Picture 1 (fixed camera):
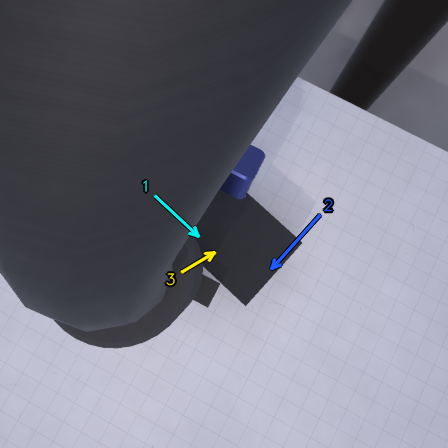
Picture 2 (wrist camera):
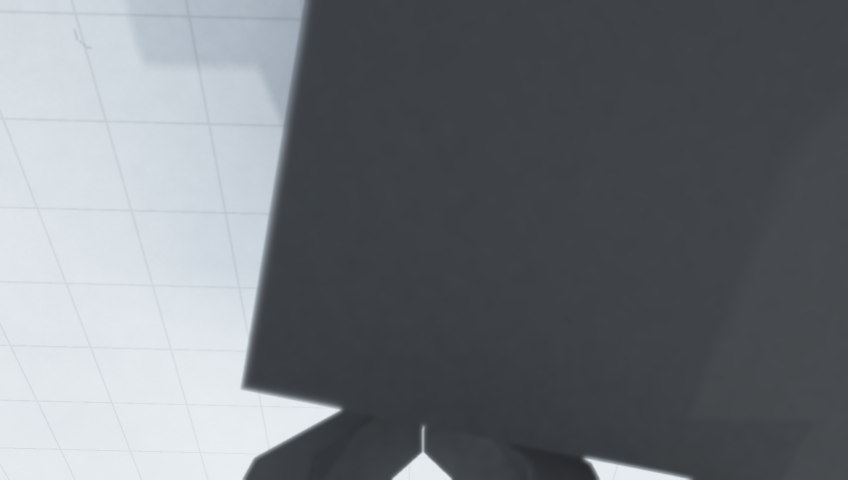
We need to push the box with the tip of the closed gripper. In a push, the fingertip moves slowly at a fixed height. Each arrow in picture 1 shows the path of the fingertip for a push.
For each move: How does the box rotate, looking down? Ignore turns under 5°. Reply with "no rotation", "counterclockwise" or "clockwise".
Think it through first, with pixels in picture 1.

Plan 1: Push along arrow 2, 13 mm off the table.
Center of mass: [230, 237]
Path: [319, 215] to [272, 268]
Looking along the push, its line passes 51 mm left of the center of mass.
Pushing on the left turns it clockwise.
Answer: clockwise
